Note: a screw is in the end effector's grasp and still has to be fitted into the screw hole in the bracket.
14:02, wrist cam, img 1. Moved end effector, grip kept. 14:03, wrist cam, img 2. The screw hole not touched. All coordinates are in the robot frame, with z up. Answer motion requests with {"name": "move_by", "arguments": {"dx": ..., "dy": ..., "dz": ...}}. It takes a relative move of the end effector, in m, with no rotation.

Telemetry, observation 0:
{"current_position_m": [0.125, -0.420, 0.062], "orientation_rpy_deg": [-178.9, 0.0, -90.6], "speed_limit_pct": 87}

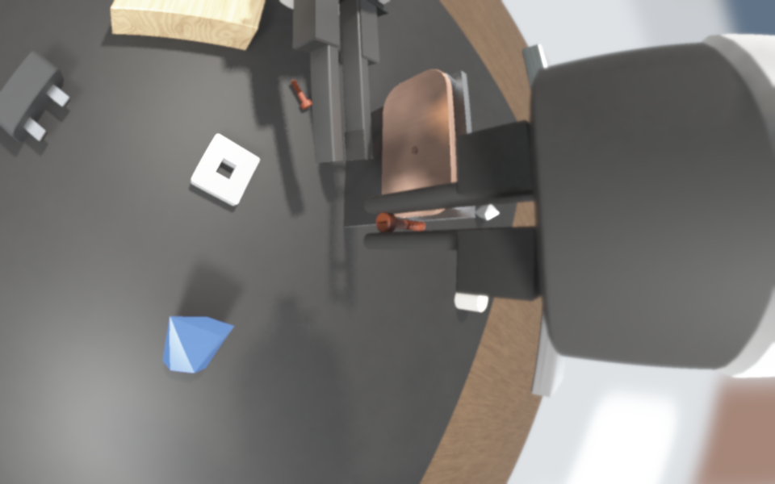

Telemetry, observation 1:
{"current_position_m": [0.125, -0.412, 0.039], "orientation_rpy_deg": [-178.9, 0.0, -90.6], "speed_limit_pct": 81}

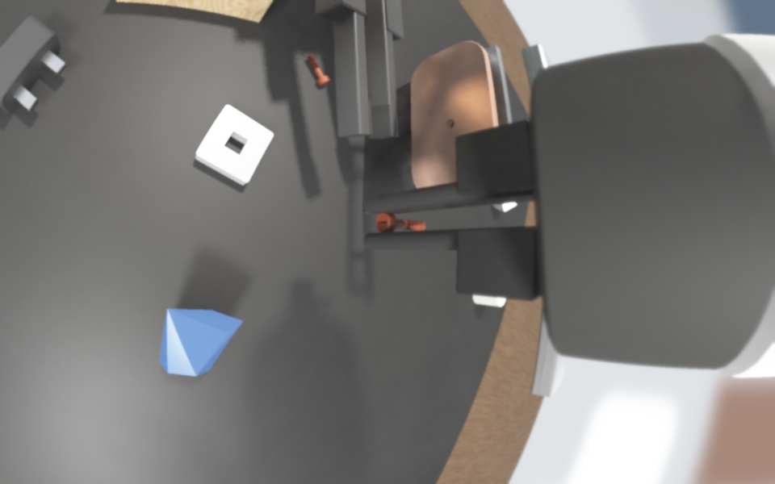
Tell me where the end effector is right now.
[0.125, -0.412, 0.039]

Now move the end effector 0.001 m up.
{"name": "move_by", "arguments": {"dx": 0.000, "dy": 0.000, "dz": 0.001}}
